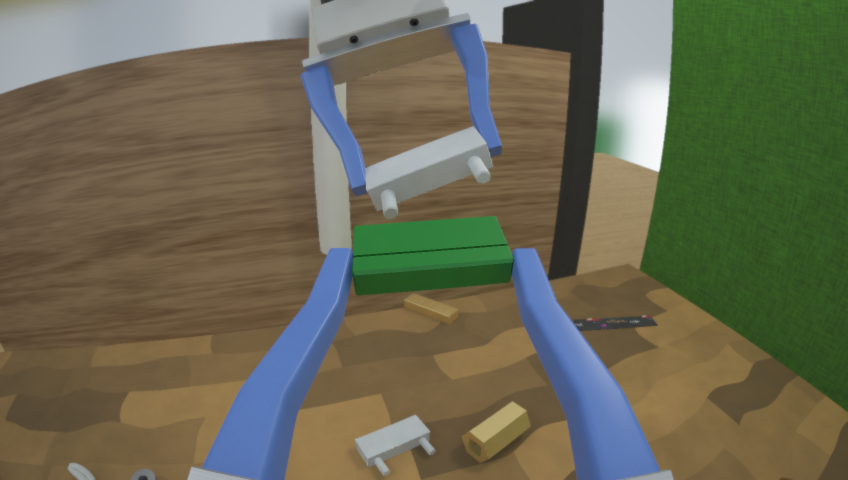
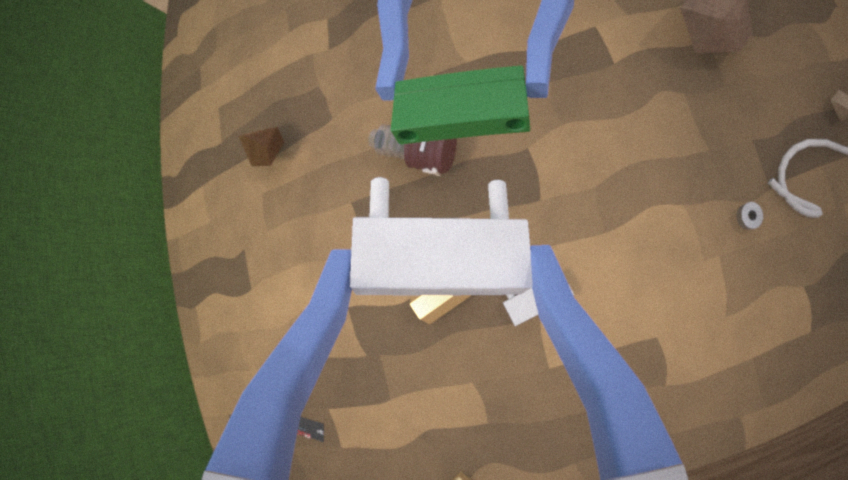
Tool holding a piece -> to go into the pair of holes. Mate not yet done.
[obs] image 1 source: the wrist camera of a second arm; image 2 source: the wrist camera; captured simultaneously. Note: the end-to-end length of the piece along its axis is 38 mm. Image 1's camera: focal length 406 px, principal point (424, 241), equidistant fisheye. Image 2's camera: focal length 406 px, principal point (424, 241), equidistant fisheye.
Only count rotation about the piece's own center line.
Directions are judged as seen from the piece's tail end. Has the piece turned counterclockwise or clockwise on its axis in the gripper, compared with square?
Clockwise
